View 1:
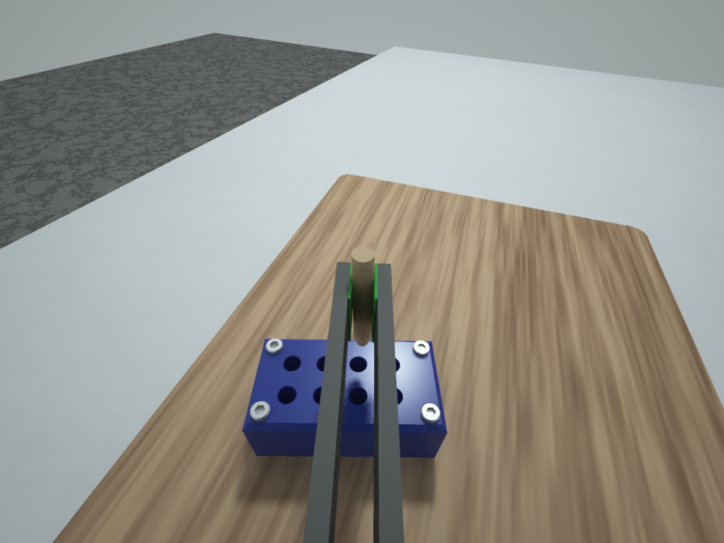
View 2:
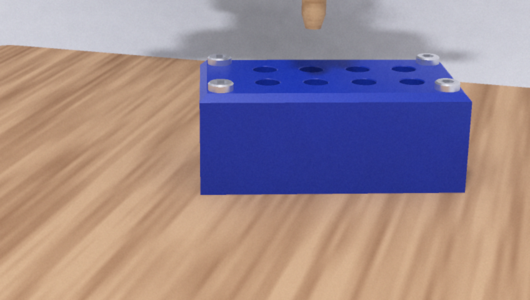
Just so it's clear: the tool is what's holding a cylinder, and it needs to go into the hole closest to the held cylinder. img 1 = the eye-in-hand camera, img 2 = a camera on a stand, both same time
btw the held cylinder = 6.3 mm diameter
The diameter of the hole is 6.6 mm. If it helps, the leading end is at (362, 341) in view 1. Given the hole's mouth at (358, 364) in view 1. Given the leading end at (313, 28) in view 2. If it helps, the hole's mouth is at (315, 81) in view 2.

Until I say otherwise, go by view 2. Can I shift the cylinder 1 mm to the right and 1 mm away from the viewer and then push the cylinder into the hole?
Not yet. Swing the cylinder's tail end 3 degrees toward the viewer, pivoting on its leading end. Then make that move, and guide it straight in.
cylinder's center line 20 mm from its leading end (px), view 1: (362, 307)
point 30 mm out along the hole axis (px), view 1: (359, 315)
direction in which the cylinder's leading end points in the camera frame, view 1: [0.00, 0.69, 0.72]
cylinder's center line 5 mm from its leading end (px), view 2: (313, 8)
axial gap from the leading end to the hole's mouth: 15 mm
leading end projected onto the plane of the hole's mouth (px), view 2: (311, 82)
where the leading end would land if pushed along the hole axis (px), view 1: (361, 363)

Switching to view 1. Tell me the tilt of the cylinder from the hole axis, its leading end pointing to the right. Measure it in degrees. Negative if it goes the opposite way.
+1

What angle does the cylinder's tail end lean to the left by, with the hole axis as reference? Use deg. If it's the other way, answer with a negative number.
+1
